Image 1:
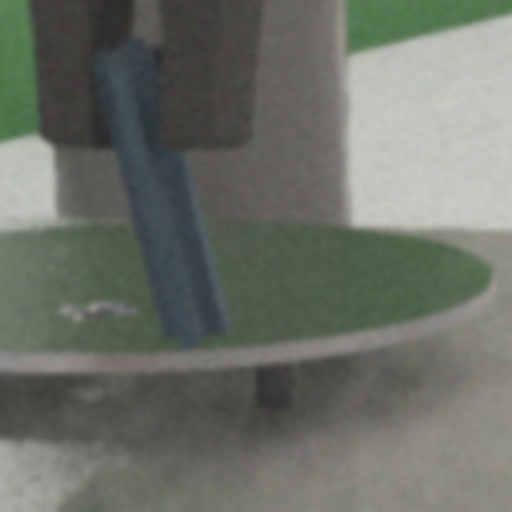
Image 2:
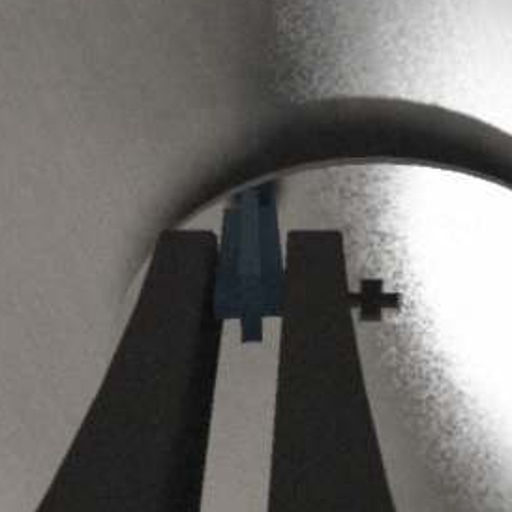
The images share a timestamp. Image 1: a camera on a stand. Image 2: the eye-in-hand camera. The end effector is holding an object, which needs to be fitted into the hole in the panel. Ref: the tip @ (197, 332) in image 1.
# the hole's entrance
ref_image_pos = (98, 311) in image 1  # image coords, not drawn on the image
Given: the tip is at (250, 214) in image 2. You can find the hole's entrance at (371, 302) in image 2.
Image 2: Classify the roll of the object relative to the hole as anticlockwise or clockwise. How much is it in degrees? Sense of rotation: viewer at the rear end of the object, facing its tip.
1 degree anticlockwise
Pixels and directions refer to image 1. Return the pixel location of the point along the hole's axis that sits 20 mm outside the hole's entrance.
(93, 162)
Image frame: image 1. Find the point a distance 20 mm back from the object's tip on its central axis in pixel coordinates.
(161, 193)
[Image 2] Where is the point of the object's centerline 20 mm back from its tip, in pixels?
(250, 254)
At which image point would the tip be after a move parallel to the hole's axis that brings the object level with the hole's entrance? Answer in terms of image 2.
(251, 209)
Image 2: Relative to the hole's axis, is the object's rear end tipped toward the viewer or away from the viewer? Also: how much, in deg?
19 degrees toward
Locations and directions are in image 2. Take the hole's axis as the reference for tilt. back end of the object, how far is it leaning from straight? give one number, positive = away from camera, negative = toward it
-19°
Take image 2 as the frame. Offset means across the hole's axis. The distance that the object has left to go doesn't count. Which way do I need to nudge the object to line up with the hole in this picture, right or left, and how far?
Right, 20.9 mm
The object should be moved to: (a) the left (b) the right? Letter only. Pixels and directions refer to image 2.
b
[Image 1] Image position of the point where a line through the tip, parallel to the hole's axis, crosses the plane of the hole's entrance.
(198, 345)
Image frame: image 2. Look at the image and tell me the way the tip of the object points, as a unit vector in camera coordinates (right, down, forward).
[-0.10, -0.14, 0.99]
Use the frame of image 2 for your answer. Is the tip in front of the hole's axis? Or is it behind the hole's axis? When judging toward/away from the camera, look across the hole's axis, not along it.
In front
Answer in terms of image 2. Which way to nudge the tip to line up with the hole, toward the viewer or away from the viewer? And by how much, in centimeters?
1.79 cm away
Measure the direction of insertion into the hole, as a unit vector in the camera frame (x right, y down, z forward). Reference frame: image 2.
[0.01, -0.44, 0.90]
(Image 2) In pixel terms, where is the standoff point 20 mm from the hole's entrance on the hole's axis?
(375, 389)
